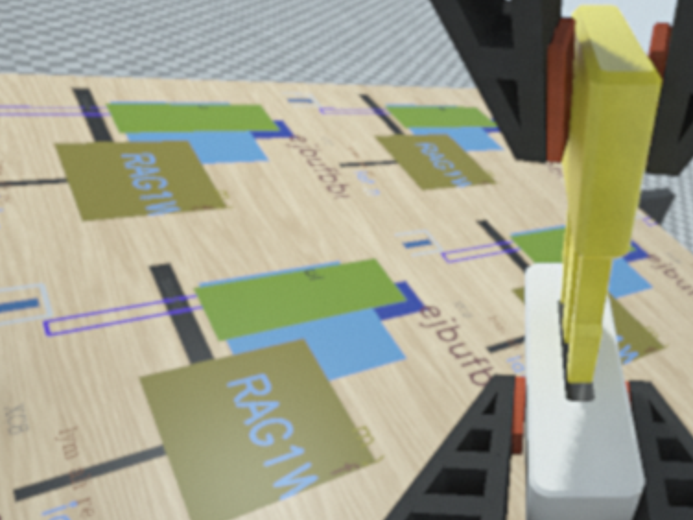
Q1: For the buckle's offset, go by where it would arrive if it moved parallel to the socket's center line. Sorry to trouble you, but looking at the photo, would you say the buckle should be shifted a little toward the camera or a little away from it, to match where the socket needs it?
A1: toward
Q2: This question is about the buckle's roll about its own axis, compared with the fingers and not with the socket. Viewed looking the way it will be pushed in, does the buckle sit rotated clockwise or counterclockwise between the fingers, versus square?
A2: counterclockwise
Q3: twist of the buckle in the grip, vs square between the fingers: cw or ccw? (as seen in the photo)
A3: ccw
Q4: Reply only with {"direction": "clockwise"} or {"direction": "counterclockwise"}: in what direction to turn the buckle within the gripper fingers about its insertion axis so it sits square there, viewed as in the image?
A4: {"direction": "clockwise"}
